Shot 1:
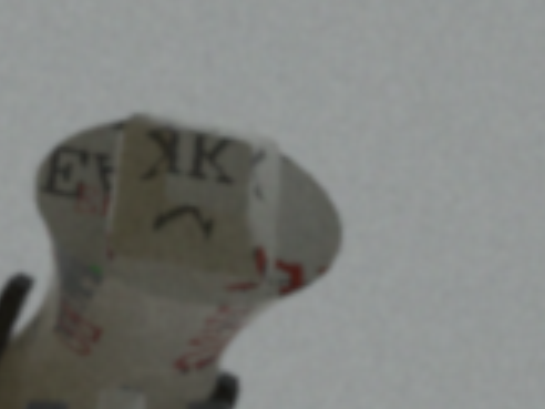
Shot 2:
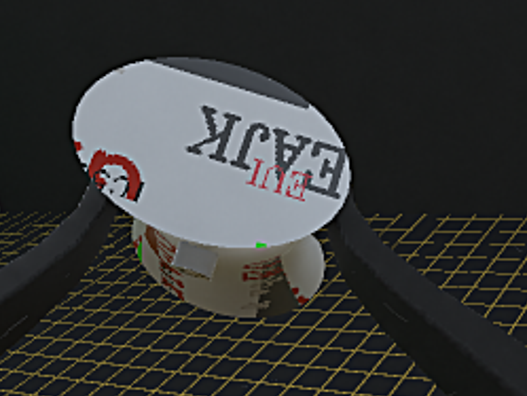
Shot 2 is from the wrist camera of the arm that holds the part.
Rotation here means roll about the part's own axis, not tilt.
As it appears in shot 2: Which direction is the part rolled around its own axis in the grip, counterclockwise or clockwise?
clockwise

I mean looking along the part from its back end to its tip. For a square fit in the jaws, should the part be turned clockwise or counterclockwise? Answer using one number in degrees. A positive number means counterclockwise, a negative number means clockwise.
+18

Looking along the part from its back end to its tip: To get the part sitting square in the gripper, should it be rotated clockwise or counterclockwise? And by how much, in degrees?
18° counterclockwise

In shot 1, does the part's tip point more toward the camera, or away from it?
toward
